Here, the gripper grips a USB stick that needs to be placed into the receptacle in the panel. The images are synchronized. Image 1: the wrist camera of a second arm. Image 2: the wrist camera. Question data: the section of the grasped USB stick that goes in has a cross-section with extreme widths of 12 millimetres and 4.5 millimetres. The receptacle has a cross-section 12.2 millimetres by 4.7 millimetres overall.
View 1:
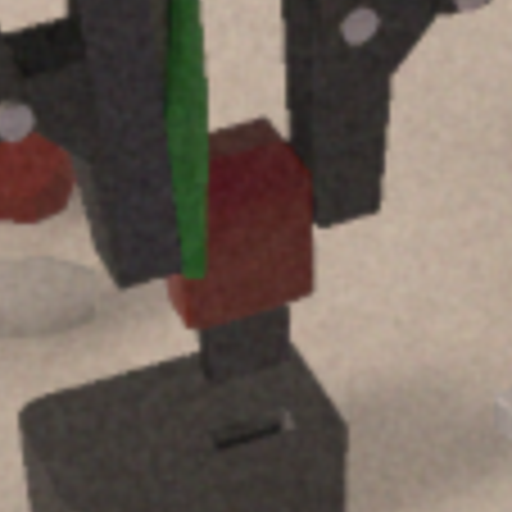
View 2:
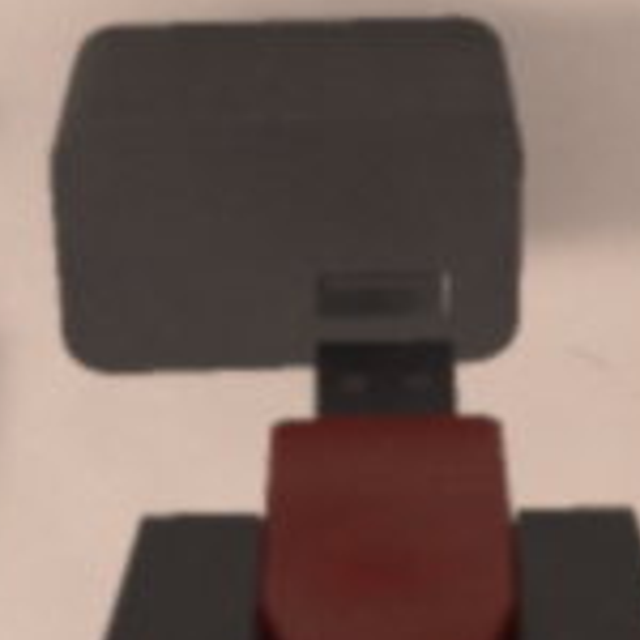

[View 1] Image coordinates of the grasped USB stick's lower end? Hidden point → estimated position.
(245,364)
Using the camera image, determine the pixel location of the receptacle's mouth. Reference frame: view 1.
(250,429)
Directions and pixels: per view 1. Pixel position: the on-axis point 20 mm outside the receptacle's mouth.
(246,317)
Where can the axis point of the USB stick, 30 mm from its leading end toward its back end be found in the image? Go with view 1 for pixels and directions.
(234,186)
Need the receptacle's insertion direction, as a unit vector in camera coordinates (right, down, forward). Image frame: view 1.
[0.01, 0.67, 0.75]
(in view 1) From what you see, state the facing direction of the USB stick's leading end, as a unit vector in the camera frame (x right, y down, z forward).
[0.02, 0.65, 0.76]
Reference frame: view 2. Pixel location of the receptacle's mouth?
(381,295)
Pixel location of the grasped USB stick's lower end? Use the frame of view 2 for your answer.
(385,360)
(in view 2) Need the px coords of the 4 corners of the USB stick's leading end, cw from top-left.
(315,340), (454,337), (453,380), (316,383)
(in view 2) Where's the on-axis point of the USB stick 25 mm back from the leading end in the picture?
(388,578)
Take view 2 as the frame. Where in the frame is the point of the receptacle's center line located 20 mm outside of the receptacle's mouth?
(388,443)
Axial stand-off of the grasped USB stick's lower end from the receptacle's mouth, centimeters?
1.08 cm
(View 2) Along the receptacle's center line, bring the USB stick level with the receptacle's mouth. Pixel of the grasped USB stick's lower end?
(381,285)
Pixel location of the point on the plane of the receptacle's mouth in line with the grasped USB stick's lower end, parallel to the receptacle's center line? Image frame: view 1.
(247,424)
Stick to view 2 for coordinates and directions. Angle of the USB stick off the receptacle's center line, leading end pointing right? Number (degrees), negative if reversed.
1
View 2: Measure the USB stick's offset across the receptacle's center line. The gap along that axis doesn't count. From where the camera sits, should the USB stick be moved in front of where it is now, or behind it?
behind
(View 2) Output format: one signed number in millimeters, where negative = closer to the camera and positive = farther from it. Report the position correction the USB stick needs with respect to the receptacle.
1.1
